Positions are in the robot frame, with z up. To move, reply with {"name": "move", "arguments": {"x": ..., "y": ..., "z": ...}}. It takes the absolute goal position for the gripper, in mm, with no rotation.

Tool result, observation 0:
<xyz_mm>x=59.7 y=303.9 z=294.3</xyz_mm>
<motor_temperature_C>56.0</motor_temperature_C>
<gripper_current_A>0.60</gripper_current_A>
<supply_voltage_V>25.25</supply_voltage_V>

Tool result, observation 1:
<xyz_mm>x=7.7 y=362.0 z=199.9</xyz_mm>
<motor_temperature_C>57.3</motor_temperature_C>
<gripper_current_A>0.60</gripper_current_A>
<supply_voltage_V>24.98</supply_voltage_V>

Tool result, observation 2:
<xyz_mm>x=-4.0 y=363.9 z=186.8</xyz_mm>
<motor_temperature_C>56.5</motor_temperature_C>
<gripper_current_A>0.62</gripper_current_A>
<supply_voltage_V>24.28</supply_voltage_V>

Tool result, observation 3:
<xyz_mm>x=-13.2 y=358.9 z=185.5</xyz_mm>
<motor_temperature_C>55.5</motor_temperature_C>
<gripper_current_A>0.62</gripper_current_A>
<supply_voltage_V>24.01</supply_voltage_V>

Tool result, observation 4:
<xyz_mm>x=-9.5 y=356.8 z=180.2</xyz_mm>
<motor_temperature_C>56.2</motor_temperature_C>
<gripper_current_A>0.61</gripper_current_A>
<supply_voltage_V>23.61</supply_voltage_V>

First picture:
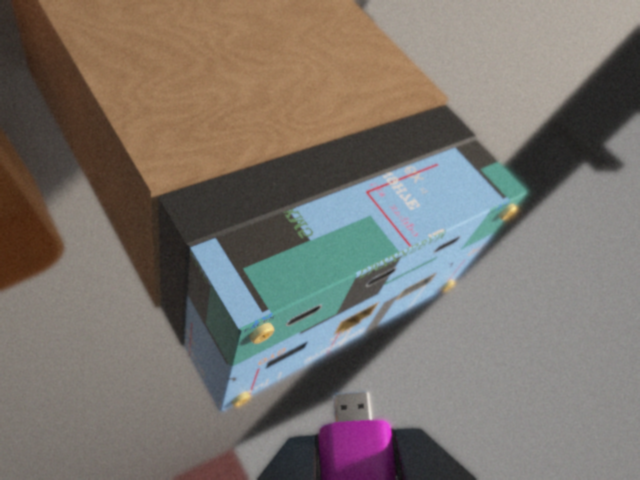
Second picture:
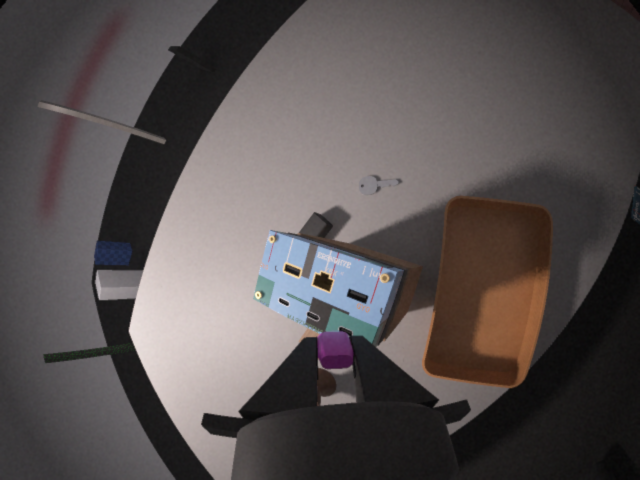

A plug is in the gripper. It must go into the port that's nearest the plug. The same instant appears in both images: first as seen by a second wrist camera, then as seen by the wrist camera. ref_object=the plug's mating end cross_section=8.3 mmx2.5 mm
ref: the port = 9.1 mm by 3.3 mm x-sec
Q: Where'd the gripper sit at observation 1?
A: x=7.7 y=362.0 z=199.9

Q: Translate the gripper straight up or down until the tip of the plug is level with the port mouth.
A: {"name": "move", "arguments": {"x": -9.5, "y": 356.8, "z": 160.6}}
